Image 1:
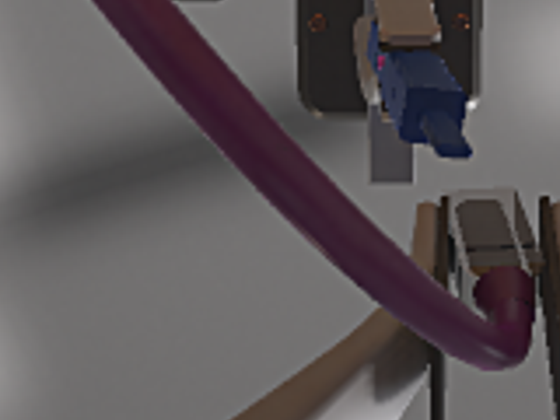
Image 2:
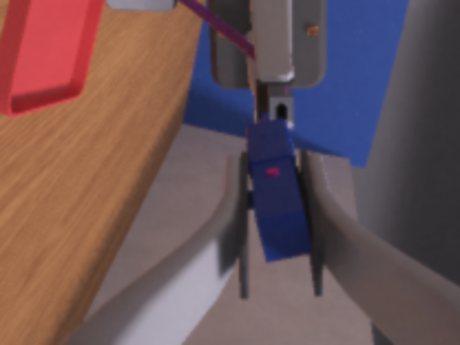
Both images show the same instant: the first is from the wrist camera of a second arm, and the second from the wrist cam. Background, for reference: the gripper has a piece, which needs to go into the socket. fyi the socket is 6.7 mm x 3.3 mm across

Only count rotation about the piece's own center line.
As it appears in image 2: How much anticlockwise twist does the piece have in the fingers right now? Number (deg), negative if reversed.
10.6
